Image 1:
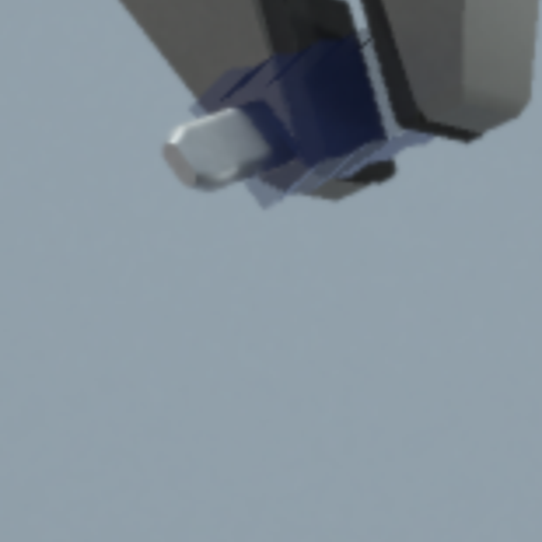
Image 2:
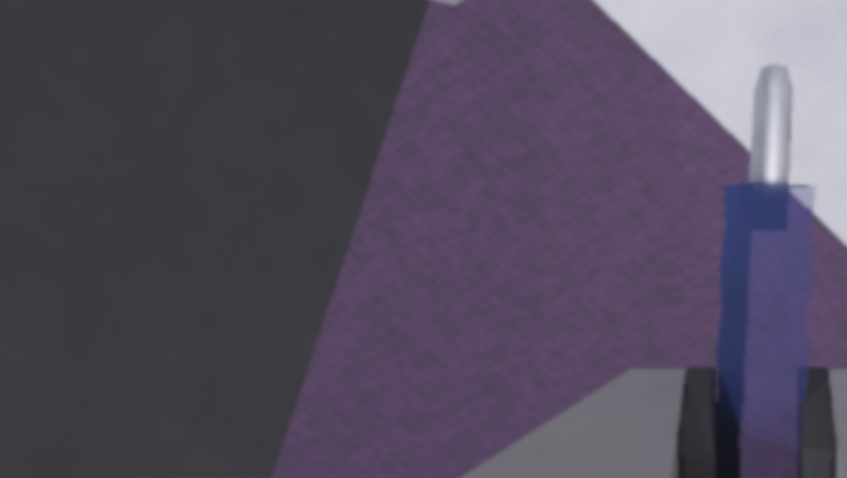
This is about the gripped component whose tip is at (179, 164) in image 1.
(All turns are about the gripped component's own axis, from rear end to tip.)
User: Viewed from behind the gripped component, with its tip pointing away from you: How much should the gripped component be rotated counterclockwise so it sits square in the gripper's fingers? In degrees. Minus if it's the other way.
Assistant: 14.5
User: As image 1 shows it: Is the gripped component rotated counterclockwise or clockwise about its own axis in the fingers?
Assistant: Counterclockwise
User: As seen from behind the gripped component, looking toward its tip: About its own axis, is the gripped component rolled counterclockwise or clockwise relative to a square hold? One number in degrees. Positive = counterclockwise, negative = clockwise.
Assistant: -14.5
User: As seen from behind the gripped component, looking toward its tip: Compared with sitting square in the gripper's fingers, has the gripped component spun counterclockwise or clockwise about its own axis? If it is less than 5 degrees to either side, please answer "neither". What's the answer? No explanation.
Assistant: Clockwise
